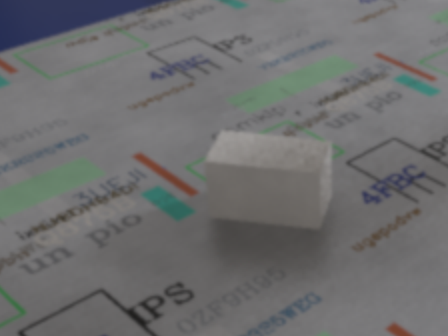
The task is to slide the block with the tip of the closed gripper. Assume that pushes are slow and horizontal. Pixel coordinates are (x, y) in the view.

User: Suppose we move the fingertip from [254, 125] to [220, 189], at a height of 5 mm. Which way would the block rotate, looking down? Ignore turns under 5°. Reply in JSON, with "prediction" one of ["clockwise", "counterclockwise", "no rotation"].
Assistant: {"prediction": "counterclockwise"}
